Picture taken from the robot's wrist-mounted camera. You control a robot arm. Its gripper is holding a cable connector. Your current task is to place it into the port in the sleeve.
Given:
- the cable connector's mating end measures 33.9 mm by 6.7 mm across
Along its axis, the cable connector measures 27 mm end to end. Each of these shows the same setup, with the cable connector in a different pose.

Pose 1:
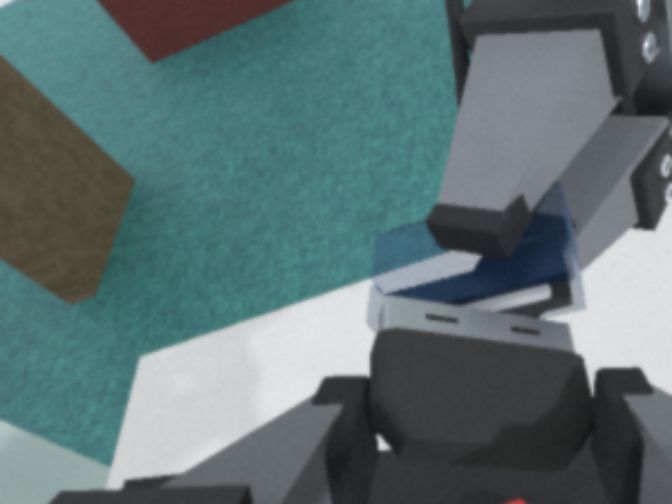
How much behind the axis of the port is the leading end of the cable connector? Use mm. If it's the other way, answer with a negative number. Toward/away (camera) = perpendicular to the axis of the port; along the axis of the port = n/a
0.0
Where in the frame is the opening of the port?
(475, 315)
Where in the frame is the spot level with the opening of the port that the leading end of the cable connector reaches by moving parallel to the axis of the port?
(476, 316)

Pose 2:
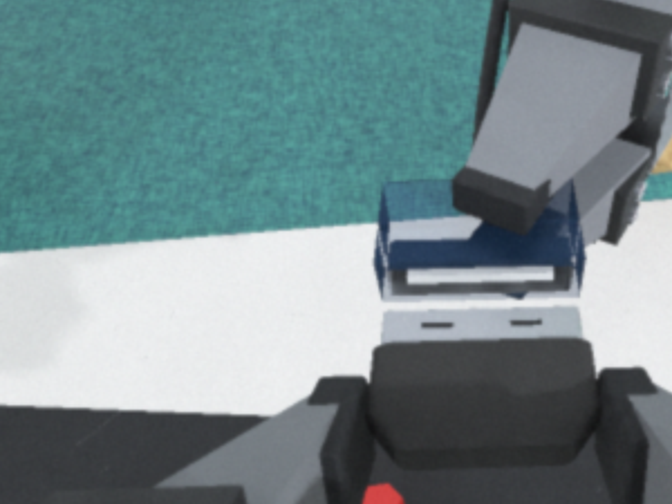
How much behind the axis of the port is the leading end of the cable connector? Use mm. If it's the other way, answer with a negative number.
0.0
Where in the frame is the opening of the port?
(480, 281)
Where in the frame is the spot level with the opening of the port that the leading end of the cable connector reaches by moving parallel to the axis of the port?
(480, 281)

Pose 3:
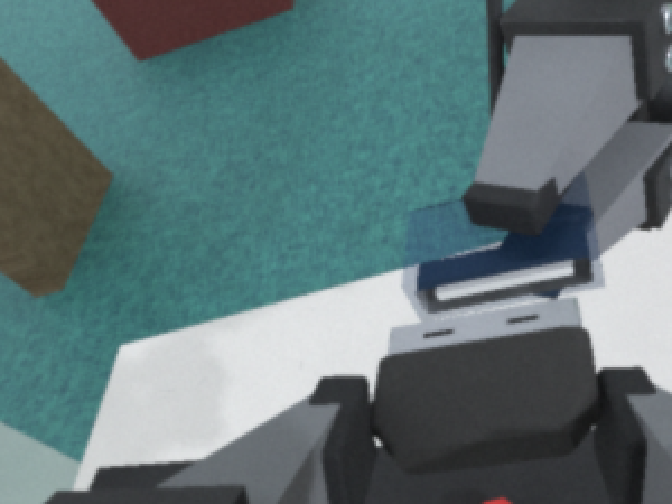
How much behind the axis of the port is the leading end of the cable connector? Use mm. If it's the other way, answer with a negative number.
-2.3
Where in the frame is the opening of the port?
(504, 287)
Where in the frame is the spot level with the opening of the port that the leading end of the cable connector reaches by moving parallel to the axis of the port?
(484, 279)

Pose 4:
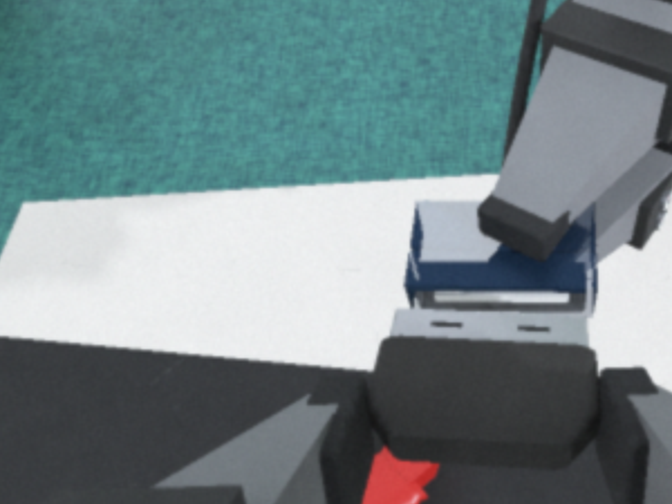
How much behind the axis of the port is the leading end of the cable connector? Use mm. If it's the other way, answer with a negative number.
-9.8
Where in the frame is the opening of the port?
(501, 302)
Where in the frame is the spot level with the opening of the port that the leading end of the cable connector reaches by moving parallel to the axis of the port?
(494, 273)

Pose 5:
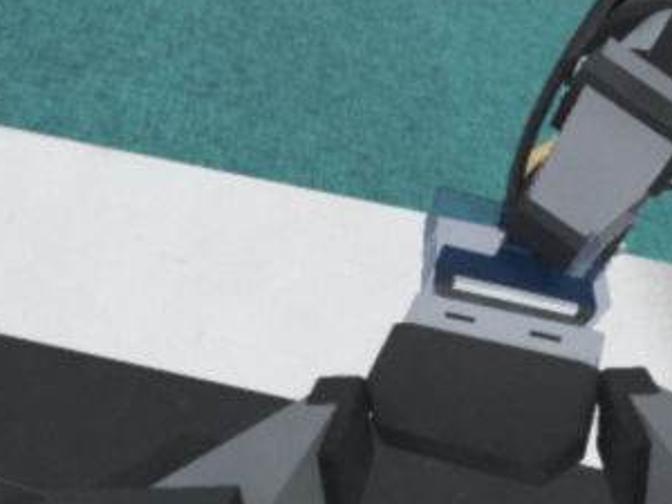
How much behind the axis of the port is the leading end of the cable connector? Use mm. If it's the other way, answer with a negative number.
-11.5
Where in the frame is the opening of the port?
(517, 302)
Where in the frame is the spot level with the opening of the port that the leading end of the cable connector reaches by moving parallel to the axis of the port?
(505, 264)

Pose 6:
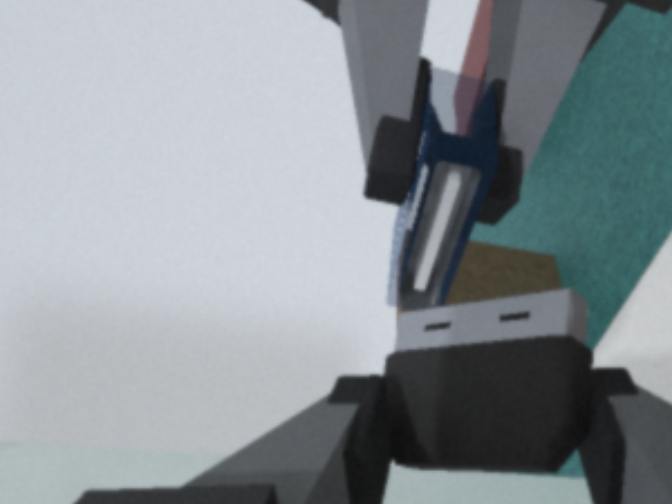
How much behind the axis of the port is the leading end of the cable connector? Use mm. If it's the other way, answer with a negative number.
2.9
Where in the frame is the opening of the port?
(435, 243)
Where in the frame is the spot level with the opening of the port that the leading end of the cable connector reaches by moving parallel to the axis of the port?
(486, 255)

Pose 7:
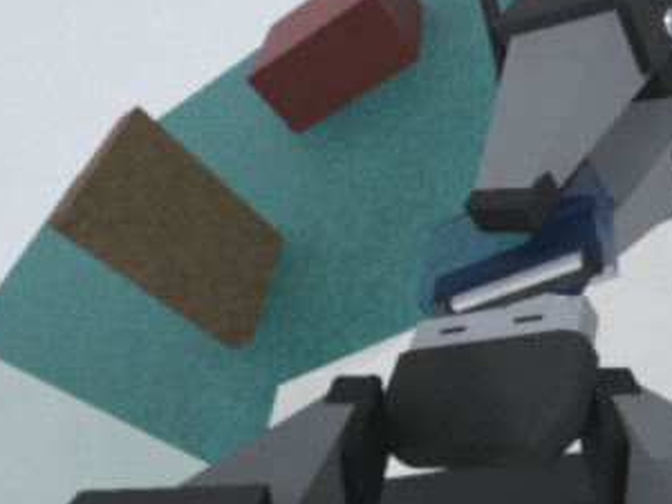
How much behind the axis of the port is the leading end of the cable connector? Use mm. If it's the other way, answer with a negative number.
-2.5
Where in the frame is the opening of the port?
(513, 290)
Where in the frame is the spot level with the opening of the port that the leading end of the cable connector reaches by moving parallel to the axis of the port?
(506, 280)

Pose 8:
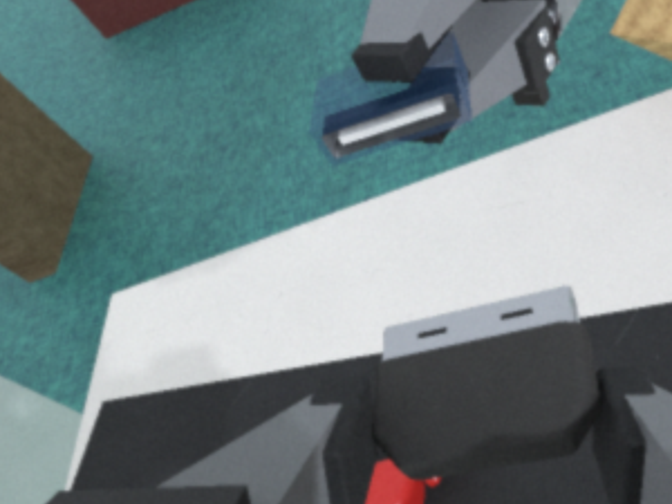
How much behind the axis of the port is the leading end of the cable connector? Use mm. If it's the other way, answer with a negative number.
-7.5
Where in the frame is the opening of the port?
(390, 127)
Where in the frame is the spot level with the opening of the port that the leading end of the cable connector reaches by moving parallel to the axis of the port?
(462, 101)
